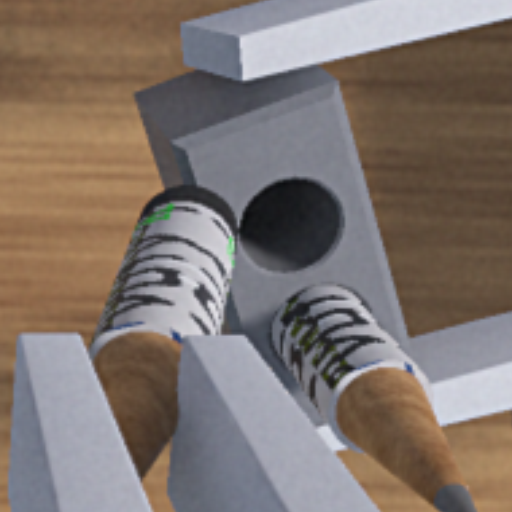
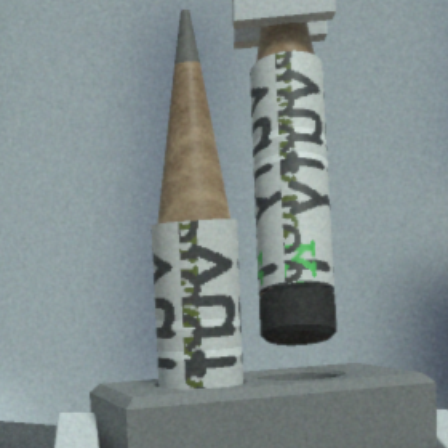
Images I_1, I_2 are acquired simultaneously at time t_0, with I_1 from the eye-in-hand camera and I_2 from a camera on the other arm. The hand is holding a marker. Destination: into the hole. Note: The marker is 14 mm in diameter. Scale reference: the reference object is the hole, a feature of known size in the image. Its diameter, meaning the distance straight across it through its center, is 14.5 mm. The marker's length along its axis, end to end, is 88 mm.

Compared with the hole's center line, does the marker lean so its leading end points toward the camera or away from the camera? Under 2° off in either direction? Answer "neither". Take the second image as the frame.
toward
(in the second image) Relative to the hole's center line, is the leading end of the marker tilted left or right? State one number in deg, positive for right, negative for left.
1
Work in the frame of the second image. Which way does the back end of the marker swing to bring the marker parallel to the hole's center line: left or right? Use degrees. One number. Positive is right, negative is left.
1
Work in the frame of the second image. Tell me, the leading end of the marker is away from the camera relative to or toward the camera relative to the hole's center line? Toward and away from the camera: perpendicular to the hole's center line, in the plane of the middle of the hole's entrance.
away
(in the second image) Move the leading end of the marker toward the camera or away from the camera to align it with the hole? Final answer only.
toward
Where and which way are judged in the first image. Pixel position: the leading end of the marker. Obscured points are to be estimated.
x=187, y=230
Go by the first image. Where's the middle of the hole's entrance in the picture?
x=290, y=227
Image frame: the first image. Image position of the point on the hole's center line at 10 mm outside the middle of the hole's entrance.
x=310, y=250
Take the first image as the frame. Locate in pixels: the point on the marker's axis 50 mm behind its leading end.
x=148, y=365
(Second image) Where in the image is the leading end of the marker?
x=298, y=338
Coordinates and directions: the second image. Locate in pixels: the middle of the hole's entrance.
x=298, y=374
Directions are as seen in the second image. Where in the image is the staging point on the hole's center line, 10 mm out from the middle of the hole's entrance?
x=296, y=316
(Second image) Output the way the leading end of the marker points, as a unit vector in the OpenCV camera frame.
[0.00, 0.98, -0.19]
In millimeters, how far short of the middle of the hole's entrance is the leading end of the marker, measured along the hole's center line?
5 mm
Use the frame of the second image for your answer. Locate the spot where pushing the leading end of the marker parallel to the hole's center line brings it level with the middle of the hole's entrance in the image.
x=299, y=364
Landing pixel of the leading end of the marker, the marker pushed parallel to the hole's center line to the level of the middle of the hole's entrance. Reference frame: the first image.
x=180, y=219
